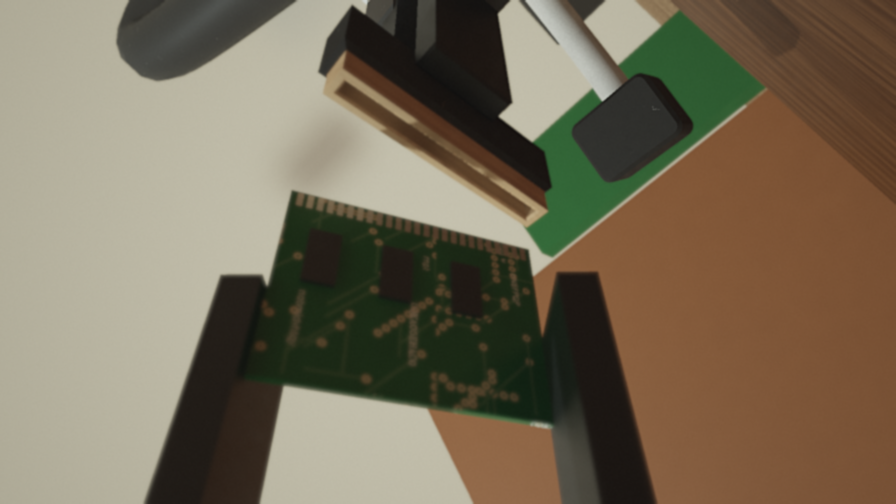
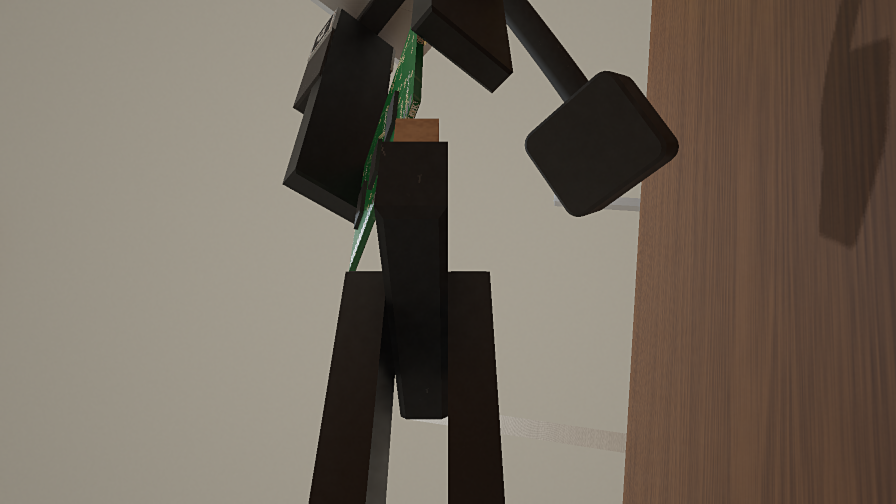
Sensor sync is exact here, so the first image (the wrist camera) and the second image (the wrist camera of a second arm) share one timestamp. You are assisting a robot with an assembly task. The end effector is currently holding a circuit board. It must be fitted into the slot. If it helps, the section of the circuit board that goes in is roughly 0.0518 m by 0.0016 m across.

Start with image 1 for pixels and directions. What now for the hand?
Turn the circuit board 20° clockwise, as seen from its tail end. Shift the circuit board 6.3 mm right and 7.4 mm to the near side. Then slide it straight in.

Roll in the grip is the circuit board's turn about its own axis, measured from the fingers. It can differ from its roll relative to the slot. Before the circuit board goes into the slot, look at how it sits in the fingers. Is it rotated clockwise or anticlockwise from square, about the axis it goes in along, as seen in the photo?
It's rotated clockwise from square.

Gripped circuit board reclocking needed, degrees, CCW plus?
+20°

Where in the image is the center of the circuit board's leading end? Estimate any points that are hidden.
[415, 223]

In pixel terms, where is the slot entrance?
[446, 158]

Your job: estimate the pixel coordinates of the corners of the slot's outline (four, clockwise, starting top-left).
[345, 81], [536, 211], [526, 219], [336, 92]

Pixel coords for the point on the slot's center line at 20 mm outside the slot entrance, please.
[447, 222]

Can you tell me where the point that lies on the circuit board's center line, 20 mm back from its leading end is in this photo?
[413, 298]

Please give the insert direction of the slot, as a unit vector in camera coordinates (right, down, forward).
[-0.01, -0.73, 0.68]

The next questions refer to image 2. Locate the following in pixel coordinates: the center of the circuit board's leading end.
[379, 199]

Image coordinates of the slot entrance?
[422, 240]

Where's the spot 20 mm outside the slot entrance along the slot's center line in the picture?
[425, 176]

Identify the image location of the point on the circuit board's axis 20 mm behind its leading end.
[385, 142]

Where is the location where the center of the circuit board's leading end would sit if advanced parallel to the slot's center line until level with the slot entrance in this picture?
[374, 241]

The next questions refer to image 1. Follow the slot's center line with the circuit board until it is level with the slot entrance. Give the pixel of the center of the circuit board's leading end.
[417, 183]
